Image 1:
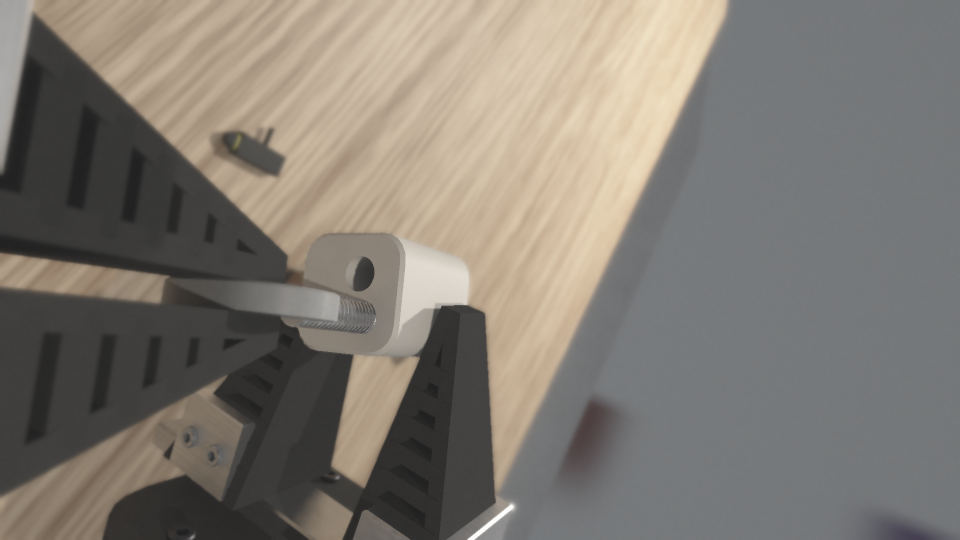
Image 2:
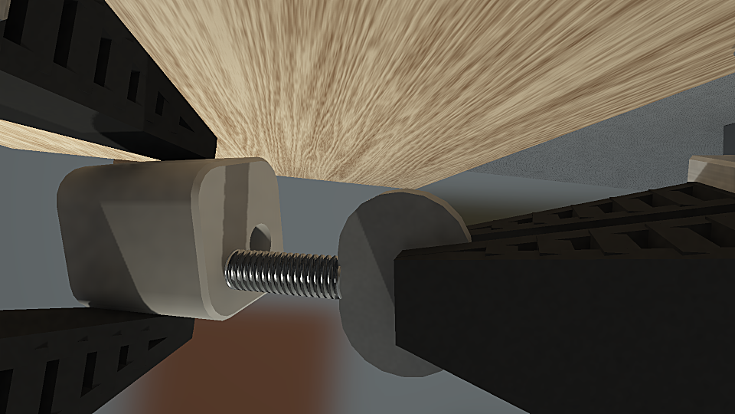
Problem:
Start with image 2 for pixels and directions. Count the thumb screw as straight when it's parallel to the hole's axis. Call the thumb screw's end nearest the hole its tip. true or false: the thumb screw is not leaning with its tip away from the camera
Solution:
true

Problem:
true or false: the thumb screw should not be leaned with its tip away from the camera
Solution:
false

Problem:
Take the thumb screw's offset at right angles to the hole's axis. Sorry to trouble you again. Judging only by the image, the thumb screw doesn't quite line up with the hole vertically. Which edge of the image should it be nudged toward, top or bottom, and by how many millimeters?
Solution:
Top, 4.1 mm

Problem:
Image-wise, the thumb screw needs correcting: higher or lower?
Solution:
Higher

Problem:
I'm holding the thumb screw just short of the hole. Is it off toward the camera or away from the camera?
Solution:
It's off toward the camera.

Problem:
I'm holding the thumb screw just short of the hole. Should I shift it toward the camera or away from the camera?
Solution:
I should shift it away from the camera.
